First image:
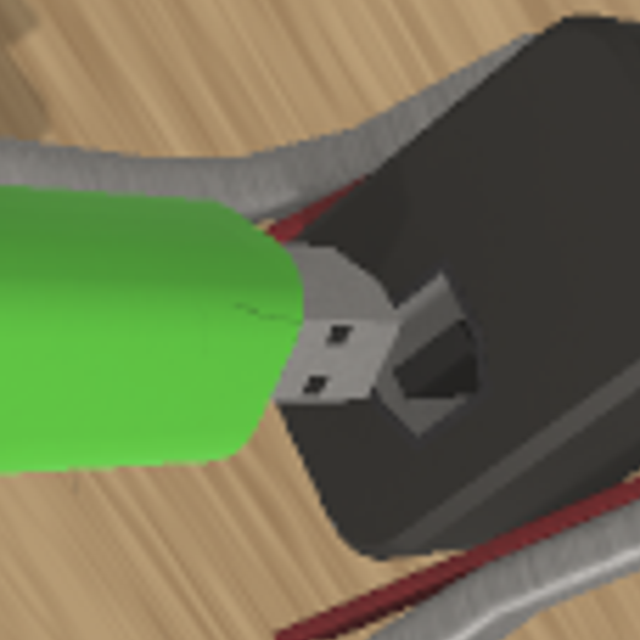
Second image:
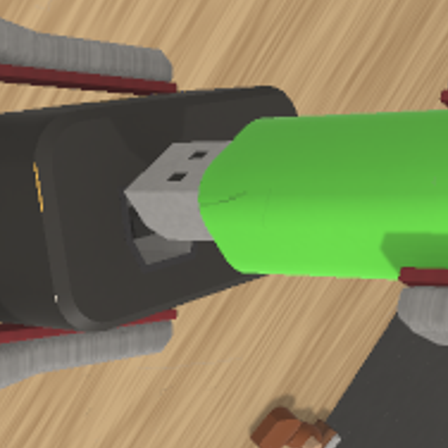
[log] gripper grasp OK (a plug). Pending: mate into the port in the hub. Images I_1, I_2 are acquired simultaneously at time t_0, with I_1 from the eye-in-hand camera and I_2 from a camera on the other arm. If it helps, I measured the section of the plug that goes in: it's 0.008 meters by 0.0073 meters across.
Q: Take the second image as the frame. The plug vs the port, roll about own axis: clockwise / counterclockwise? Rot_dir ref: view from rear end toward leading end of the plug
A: Counterclockwise
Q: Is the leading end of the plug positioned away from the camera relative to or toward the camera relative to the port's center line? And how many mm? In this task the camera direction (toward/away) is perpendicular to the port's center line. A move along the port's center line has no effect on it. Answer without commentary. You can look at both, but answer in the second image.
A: Toward, 2.7 mm
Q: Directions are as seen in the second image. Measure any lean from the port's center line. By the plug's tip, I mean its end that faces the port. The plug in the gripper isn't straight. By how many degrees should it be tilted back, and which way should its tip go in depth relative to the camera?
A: 2°, tip away from the camera
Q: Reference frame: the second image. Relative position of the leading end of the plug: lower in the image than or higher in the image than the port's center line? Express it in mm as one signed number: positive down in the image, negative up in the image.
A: -2.9
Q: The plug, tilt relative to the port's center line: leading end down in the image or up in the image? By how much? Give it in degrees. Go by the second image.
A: Down, 1 degree
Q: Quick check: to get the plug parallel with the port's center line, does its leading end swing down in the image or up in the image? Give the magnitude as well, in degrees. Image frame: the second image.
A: Up, 1 degree
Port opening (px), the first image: (423, 360)
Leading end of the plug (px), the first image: (346, 330)
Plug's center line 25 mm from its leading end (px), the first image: (46, 328)
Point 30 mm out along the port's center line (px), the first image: (57, 374)
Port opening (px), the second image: (163, 222)
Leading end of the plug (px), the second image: (165, 194)
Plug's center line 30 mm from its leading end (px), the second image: (405, 194)
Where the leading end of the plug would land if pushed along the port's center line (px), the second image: (144, 194)
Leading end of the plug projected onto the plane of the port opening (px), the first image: (380, 330)
